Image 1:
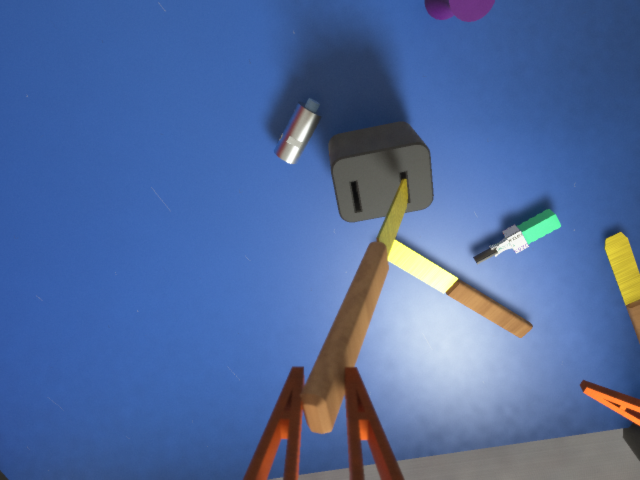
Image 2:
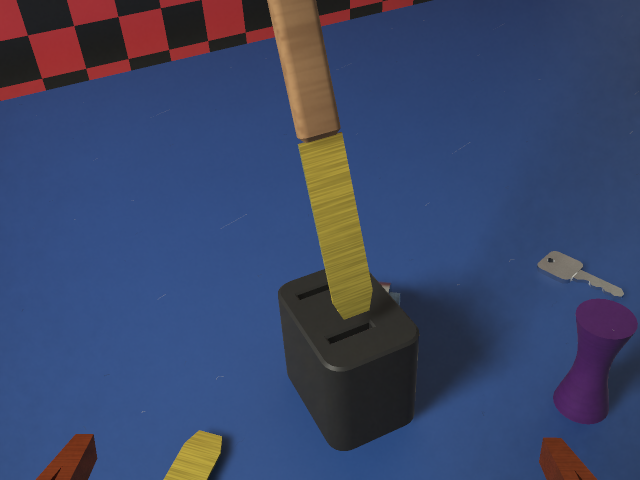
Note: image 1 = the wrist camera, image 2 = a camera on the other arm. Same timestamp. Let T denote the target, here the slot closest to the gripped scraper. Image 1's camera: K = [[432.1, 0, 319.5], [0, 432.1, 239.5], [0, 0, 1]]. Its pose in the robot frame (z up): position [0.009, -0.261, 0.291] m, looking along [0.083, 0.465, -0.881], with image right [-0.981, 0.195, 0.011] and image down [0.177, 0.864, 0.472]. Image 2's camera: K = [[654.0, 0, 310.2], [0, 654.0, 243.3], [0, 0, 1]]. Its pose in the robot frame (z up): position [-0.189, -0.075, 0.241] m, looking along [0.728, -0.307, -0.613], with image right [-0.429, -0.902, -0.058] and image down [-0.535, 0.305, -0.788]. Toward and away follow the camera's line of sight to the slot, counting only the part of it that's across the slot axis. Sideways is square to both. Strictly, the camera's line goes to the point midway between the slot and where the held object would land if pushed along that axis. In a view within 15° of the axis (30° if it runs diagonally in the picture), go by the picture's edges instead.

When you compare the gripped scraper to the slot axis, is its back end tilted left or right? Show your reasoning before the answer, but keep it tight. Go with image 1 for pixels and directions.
Tip at [406, 187]
50 mm back along its center line: [389, 230]
If it were straight, that would be at [426, 227]
The difference has a component of 35.1 px left
At about 2.15 px/mm, that's 35.1 / 2.15 = 16.3 mm
Its back end leans asin(16.3 / 50) = 19° that way, so its tip points right
Answer: Left

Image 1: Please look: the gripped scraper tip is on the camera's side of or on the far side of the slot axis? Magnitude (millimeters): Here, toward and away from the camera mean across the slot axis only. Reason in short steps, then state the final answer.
Image 1: tip at [406, 187], slot at [404, 187]
Image 2: tip at [356, 314], slot at [350, 331]
Let g be the gap along the axis, d the offset away from image 1's camera, and s the offset to the right in image 1
s ≈ 0.9 mm
In image 1 it looks 0.7 mm out along the axis: 0.41 g + 0.91 d = 0.7
In image 2 it looks 6.5 mm out along the axis: 0.7 g - 0.51 d - 0.5 s = 6.5
Solving: g = 7.9 mm, d = -2.8 mm
Answer: 2.8 mm to the camera's side

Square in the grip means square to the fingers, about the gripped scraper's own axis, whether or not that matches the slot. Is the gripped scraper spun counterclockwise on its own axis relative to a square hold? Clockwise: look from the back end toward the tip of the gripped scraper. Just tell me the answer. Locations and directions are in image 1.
Yes

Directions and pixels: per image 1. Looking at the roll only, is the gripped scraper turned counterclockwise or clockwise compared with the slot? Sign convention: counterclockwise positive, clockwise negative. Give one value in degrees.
-1
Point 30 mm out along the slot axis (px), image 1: [415, 208]
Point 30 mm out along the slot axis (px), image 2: [348, 274]
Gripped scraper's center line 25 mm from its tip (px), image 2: [344, 256]
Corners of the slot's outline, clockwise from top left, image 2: [327, 337], [369, 320], [373, 325], [330, 342]
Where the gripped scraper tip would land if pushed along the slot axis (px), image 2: [356, 328]
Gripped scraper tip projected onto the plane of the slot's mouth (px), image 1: [404, 183]
